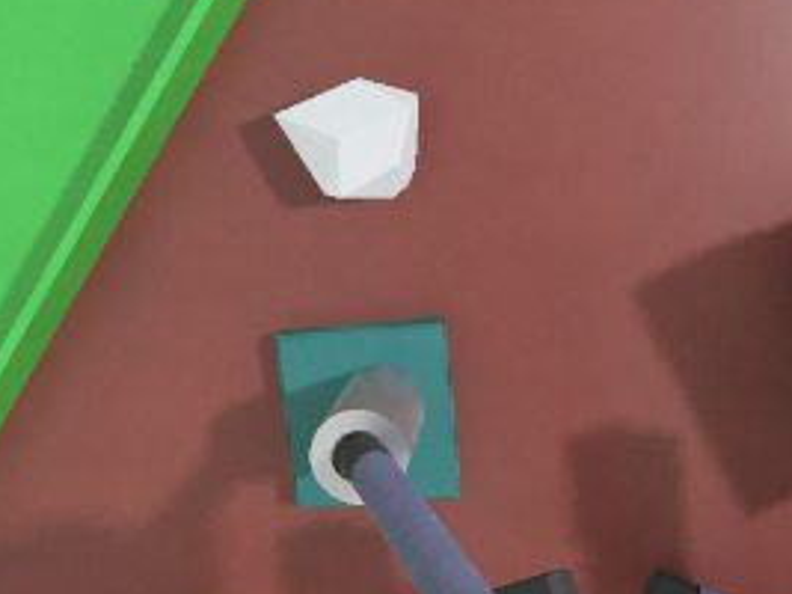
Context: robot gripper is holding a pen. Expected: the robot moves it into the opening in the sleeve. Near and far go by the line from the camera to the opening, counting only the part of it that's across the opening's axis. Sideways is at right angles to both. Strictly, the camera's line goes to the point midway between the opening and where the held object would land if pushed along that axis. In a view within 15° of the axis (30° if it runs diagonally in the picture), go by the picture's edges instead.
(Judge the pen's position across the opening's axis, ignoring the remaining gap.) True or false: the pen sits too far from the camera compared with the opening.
False
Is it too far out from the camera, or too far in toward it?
Too far in toward the camera, 1.1 mm.
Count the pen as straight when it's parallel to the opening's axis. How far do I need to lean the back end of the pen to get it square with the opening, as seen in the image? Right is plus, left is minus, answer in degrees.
-20°
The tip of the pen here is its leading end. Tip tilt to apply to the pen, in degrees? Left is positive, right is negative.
-20°
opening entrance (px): (358, 457)
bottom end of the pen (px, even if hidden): (361, 455)
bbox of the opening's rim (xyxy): [333, 432, 384, 482]
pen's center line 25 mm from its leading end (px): (395, 505)
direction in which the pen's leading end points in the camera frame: [-0.29, -0.28, 0.91]
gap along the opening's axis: 1.3 mm
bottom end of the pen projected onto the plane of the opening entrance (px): (362, 453)
